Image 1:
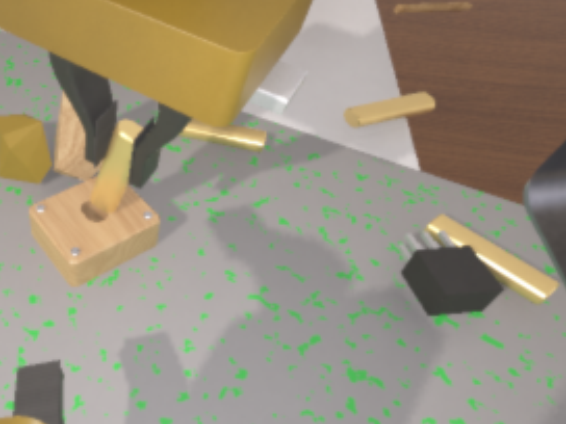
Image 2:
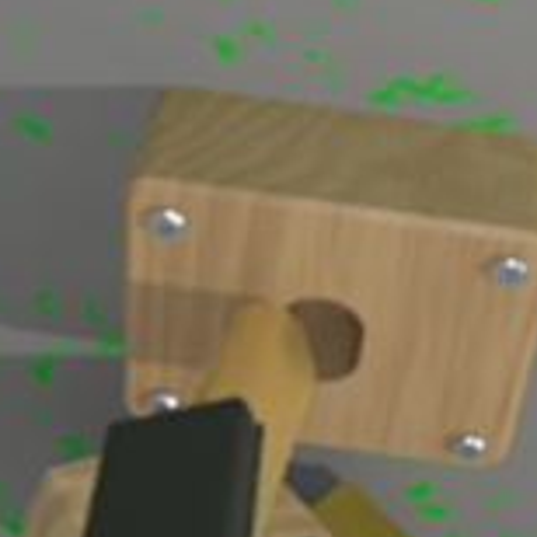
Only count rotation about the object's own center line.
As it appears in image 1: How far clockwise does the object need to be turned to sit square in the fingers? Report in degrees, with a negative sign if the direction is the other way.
0
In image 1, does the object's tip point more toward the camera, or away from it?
away
